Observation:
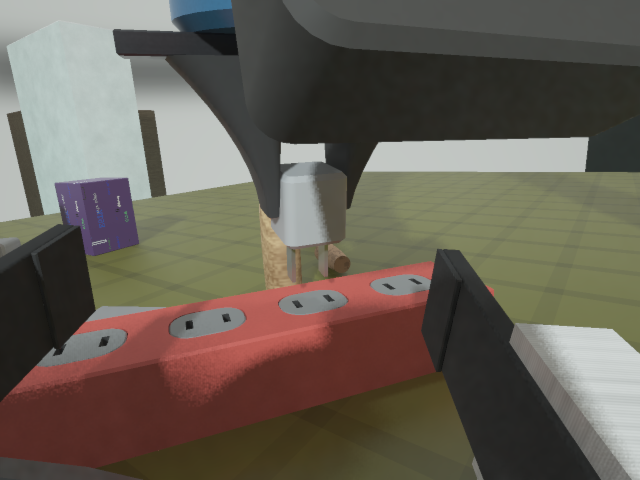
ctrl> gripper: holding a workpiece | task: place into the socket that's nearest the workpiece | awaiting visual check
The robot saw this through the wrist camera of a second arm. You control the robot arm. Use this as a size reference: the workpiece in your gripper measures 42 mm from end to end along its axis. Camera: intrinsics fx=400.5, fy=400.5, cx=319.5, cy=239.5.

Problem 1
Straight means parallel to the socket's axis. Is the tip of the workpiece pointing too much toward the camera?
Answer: No
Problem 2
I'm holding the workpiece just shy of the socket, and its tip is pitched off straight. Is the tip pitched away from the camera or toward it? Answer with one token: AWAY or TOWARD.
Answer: AWAY
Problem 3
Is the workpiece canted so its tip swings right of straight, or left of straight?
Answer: Left
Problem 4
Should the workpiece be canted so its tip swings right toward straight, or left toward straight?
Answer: Right
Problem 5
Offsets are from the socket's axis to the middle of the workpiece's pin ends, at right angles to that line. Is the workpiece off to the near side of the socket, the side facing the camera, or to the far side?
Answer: far
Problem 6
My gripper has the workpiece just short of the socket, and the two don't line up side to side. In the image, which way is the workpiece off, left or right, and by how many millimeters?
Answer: Left, 1.5 mm
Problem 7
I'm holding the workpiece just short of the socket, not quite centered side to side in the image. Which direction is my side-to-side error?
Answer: Leftward.
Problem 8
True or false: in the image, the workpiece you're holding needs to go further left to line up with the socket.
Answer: False
